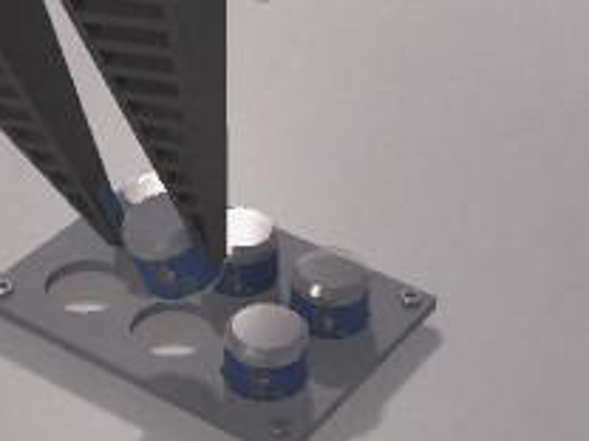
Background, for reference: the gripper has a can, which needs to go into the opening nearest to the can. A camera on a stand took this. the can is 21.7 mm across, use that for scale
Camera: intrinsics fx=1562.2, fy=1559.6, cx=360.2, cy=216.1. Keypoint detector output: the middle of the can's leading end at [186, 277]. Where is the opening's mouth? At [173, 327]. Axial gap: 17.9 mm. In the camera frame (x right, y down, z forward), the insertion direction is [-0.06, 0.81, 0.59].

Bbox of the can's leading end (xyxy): [154, 252, 219, 302]
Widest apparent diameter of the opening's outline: 86 px
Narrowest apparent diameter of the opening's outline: 55 px
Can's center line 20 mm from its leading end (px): [163, 225]
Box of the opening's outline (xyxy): [130, 300, 216, 355]
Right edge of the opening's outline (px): [216, 326]
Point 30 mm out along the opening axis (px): [172, 238]
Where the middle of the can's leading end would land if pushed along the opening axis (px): [187, 329]
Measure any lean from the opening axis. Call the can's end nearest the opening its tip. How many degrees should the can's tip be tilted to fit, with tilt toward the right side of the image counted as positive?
-17°
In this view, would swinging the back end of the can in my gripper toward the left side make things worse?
Yes
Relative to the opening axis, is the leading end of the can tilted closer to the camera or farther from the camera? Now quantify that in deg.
Farther, 8°
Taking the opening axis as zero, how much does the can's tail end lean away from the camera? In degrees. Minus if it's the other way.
-8
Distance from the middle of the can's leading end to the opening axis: 3.8 mm
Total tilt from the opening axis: 18°
